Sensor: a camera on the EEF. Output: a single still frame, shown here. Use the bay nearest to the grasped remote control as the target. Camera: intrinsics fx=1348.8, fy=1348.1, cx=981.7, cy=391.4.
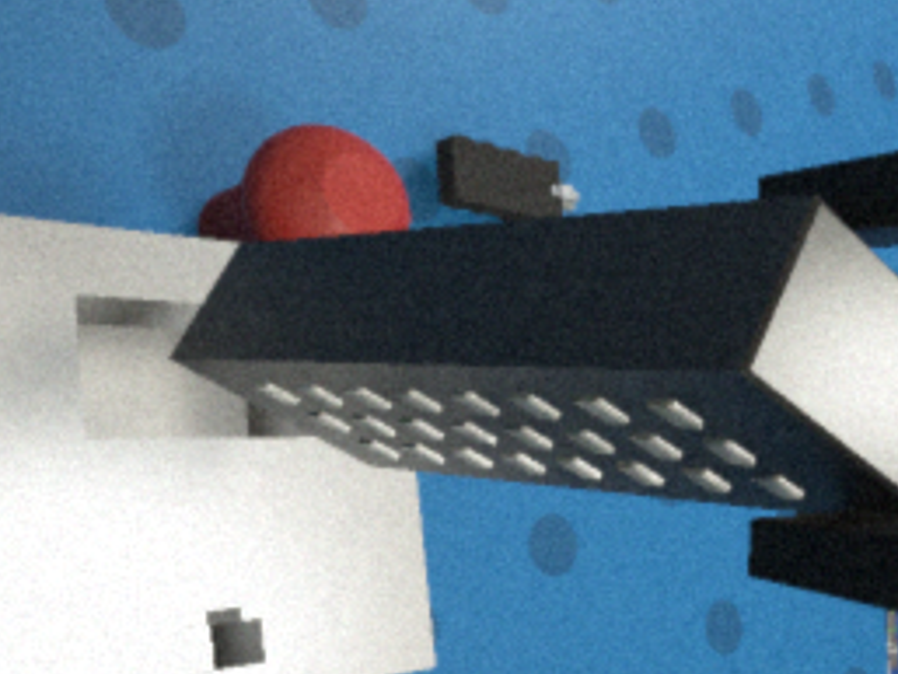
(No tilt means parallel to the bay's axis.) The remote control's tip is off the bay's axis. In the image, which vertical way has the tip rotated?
Up
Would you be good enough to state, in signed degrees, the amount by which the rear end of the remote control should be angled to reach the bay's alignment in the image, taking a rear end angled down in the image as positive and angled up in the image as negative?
-9°
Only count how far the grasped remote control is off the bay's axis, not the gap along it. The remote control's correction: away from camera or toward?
Toward the camera.
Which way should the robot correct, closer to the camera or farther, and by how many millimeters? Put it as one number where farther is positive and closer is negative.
-1.1 mm
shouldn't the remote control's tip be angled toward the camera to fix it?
yes
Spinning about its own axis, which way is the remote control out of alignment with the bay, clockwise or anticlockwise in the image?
It's out clockwise.
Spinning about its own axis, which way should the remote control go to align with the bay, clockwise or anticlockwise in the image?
It should go anticlockwise.
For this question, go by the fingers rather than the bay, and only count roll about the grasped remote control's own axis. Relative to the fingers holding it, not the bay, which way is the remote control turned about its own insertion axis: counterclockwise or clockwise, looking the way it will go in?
Clockwise
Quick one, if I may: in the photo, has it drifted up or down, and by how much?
Down, 3.1 mm
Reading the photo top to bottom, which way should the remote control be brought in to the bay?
Toward the top
